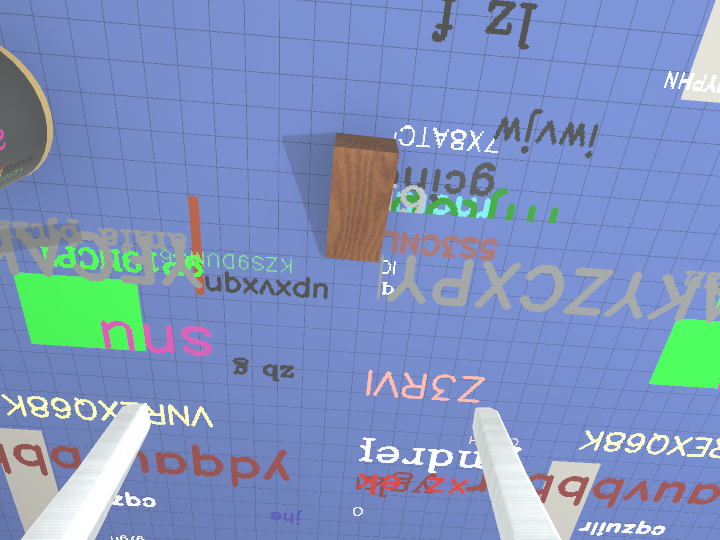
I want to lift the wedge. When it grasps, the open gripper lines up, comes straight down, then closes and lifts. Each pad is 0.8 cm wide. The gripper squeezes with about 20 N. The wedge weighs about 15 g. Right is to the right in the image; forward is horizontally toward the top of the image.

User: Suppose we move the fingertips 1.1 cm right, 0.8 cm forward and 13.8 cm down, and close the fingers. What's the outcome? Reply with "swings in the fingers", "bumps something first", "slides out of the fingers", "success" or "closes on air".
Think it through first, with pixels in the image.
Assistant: Open fingertips: (281, 184) and (439, 186)
Their height above the table: 1.1 cm
Way in: clear.
The fingers overlap it by 1.0 cm from their tips.
Width at the pads: 2.7 cm
Once gripped, the pads press on it about 5° from head-on.
Weight: about 15 g
Center of mass: (360, 189), 0.3 cm horizontally from the middle of where it's gripped
The pads can hold that.
Answer: success
